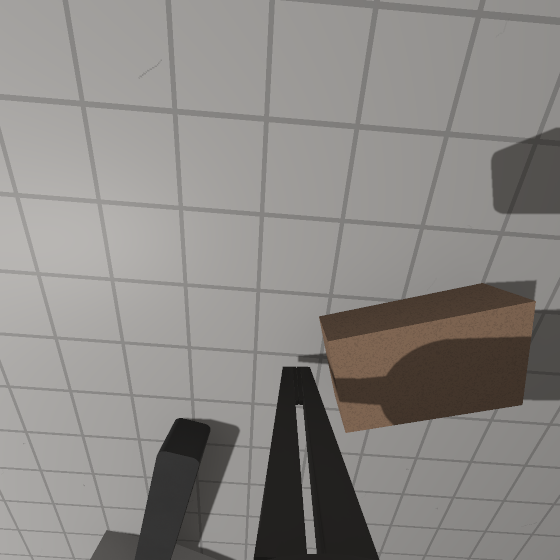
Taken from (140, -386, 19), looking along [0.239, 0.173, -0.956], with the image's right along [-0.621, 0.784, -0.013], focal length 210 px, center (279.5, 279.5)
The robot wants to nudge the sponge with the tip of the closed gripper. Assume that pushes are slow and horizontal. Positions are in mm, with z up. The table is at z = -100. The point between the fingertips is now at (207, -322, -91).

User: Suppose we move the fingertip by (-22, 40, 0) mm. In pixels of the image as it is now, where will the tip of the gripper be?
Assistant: (366, 379)

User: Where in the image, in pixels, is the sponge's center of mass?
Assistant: (414, 357)

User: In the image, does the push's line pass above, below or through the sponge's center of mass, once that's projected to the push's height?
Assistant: Below it

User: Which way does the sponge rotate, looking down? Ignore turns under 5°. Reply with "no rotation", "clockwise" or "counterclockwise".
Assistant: counterclockwise
